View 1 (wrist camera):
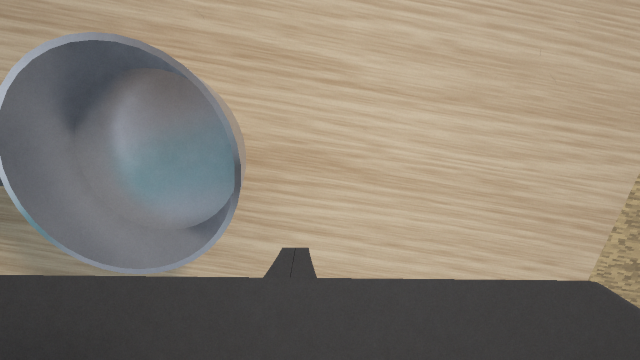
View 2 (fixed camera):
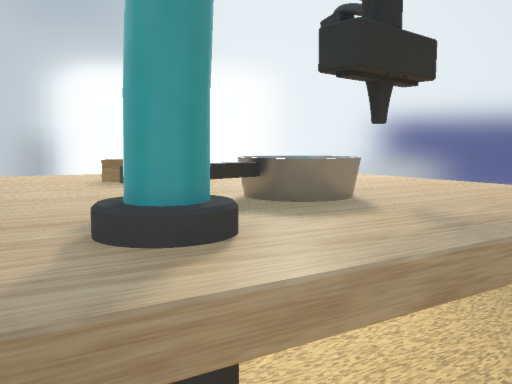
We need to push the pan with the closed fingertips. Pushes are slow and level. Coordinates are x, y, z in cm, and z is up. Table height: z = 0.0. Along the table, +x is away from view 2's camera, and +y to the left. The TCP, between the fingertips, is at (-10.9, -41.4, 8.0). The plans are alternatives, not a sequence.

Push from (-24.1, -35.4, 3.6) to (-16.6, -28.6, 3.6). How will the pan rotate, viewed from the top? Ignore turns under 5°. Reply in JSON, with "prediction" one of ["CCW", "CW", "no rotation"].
{"prediction": "CW"}

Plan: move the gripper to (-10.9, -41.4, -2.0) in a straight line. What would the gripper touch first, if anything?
The table

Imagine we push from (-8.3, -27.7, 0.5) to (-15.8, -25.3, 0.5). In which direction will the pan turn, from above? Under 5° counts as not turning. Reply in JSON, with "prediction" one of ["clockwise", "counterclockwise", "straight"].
{"prediction": "counterclockwise"}

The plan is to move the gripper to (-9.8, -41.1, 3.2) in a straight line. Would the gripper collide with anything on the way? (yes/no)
no

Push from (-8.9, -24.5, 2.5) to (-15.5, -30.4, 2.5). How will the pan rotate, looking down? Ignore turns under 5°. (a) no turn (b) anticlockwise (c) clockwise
a

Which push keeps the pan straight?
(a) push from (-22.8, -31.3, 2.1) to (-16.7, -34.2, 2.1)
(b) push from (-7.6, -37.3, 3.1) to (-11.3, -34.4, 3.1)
(b)
